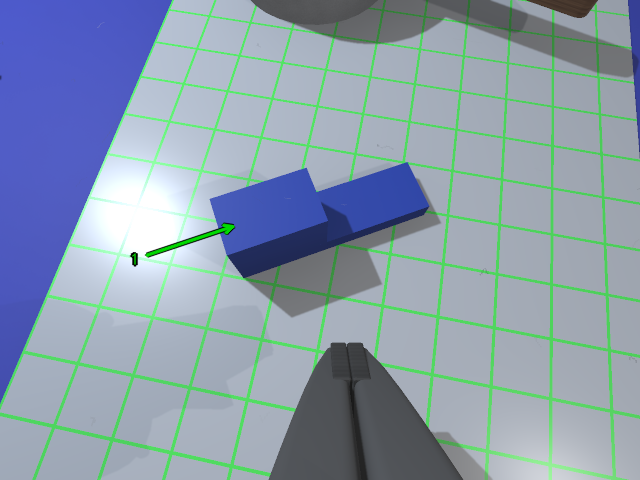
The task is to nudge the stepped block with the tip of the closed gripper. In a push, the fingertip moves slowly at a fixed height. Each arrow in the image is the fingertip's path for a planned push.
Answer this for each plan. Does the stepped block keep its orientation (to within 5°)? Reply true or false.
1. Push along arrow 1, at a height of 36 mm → true
